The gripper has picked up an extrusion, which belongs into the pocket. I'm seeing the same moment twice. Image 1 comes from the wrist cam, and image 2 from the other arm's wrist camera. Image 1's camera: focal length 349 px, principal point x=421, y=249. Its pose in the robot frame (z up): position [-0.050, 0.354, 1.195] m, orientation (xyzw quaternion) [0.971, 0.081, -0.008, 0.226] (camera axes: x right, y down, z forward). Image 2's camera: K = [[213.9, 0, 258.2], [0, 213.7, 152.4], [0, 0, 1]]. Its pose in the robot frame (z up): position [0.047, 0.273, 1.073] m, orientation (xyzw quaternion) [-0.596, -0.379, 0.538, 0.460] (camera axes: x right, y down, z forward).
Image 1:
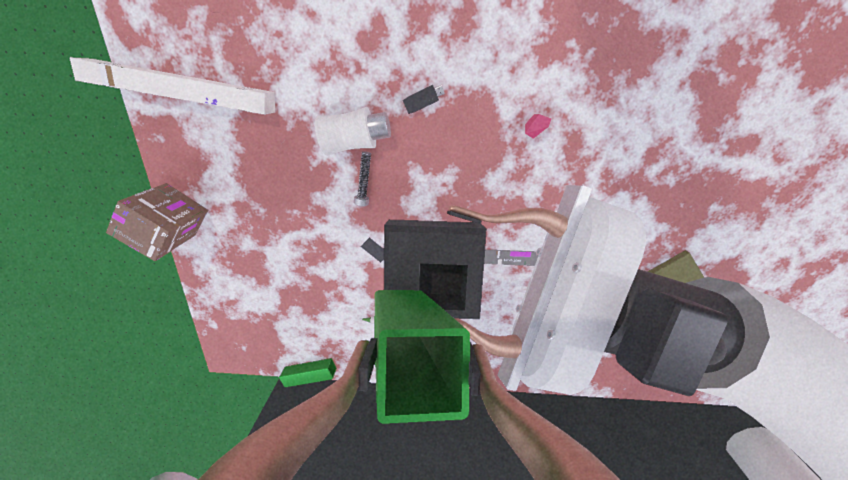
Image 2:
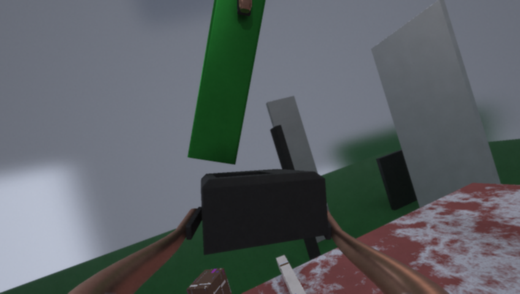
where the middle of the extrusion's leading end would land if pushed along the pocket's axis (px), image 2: x=212, y=173
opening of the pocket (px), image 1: x=442, y=287

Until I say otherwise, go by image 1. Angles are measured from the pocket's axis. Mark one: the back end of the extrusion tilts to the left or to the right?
right
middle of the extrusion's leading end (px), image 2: x=211, y=158
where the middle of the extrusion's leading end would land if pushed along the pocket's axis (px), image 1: x=399, y=307

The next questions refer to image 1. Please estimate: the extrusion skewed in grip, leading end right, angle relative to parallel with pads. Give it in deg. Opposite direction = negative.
-9
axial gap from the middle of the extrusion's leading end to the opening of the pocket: 0.71 cm
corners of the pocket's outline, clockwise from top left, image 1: x=419, y=263, x=467, y=265, x=465, y=310, x=418, y=308

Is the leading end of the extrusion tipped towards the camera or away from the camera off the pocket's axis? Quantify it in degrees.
away, 12°

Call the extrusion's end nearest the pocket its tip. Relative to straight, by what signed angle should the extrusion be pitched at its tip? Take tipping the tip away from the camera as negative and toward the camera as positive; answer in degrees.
+12°
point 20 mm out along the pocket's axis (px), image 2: x=238, y=122

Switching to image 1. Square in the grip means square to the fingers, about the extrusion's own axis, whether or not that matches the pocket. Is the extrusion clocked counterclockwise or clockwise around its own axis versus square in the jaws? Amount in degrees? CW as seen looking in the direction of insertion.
counterclockwise, 1°
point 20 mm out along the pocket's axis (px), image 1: x=445, y=304
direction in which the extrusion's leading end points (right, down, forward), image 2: [-0.19, 0.98, 0.06]
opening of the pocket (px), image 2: x=241, y=174

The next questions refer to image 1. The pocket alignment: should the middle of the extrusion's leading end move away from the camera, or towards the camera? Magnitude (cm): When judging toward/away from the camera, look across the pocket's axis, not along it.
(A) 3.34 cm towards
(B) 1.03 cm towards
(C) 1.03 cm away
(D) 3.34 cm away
B
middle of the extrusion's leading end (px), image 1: x=398, y=314

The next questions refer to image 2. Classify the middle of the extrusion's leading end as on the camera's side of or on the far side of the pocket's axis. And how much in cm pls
far side, 1.69 cm
